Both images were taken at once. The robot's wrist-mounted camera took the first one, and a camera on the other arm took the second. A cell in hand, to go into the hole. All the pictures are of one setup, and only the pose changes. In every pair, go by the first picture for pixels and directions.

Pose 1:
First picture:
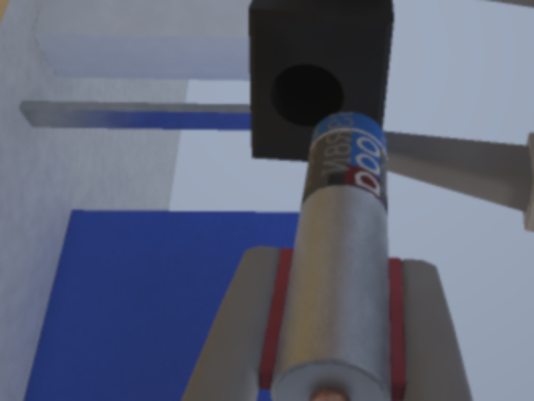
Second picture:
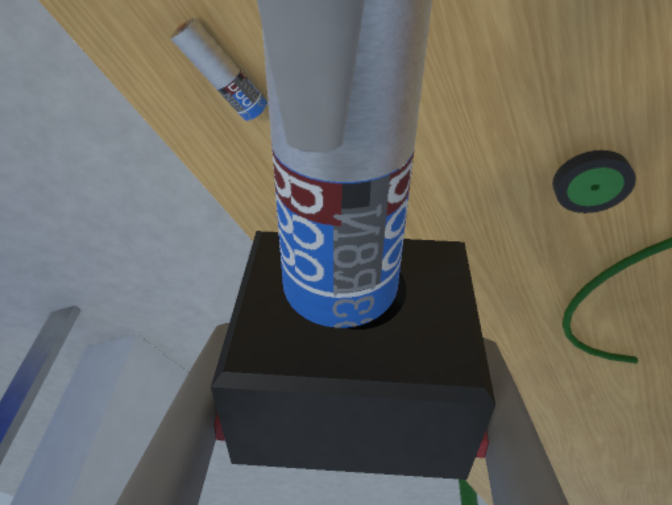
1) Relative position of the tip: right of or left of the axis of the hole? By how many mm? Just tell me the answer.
Right, 12 mm
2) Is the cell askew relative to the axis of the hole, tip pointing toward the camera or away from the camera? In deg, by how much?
0.0 degrees
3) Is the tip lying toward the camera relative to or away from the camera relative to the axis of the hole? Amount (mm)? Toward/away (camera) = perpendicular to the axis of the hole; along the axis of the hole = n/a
Away, 2 mm
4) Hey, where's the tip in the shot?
x=349, y=142
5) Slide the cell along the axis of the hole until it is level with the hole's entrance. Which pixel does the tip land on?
x=350, y=107

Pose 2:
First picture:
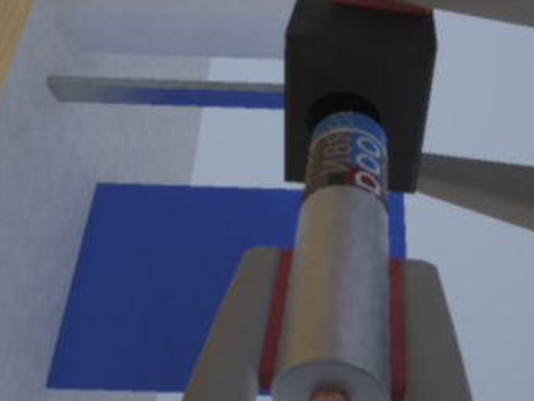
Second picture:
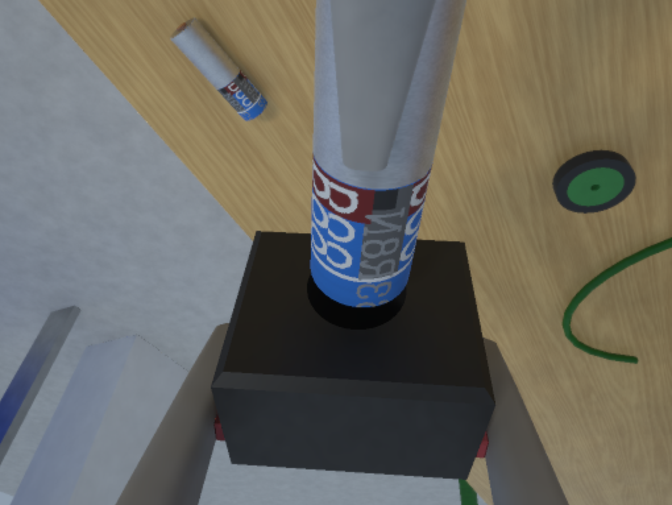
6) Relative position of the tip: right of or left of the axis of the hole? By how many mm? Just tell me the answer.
Right, 2 mm
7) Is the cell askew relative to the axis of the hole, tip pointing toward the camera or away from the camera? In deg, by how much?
Away, 2.4 degrees
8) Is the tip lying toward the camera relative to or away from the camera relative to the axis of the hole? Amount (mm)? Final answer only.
0 mm
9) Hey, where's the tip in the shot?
x=349, y=142
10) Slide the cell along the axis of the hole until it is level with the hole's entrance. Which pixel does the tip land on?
x=351, y=122
